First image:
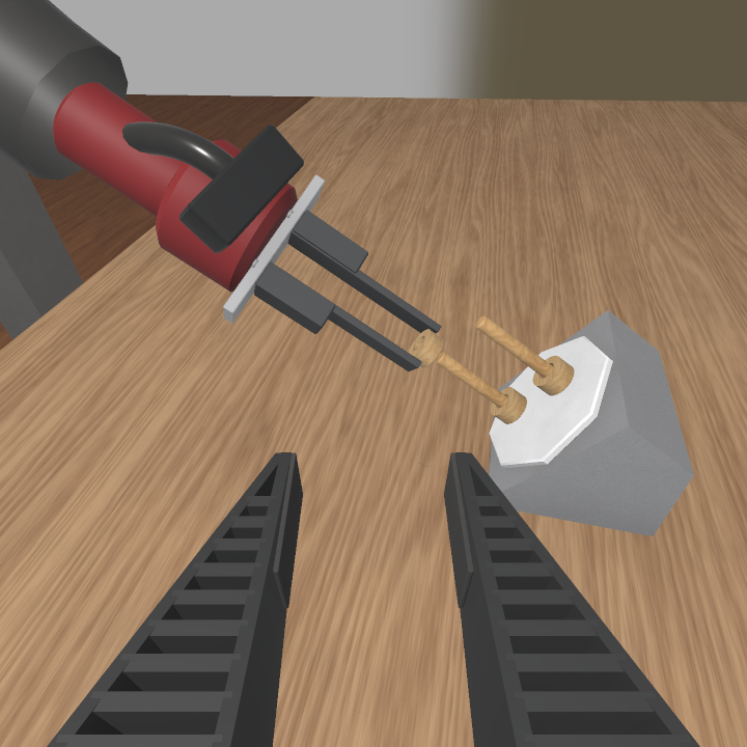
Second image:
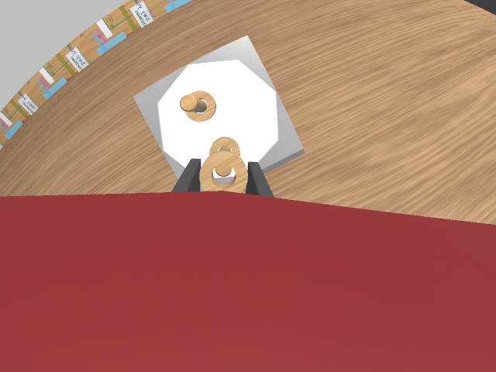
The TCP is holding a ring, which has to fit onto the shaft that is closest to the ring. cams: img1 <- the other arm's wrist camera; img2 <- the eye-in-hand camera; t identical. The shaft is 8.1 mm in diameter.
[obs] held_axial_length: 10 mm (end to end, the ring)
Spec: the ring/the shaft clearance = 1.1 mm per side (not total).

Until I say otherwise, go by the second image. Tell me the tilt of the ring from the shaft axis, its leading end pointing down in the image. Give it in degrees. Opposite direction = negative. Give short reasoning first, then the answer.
Leading end at (224, 172)
10 mm back along its center line: (223, 176)
If it were straight, that would be at (223, 177)
The difference has a component of 1.4 px up in the image
At about 2.33 px/mm, that's 1.4 / 2.33 = 0.6 mm
Its tail end leans asin(0.6 / 10) = 3° that way, so its leading end points down in the image
So: 3

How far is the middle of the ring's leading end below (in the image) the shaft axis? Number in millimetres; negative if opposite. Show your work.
Leading end at (224, 172), shaft at (223, 168)
Gap along the axis ≈ 4.4 mm
Pushed straight on, it lands at (224, 170)
Its miss has a component of 1.6 px down in the image
Scale that way ≈ 2.08 px/mm
Offset = 1.6 / 2.08 = 0.8 mm
So: 0.8
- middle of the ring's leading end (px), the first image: (432, 353)
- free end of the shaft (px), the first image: (439, 356)
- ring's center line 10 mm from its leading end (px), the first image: (419, 343)
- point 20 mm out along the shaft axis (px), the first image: (412, 337)
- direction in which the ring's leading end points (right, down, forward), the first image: [0.79, 0.55, 0.27]
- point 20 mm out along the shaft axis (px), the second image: (222, 179)
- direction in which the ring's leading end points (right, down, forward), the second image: [-0.08, -0.22, 0.97]
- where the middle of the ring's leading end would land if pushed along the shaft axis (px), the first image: (438, 357)
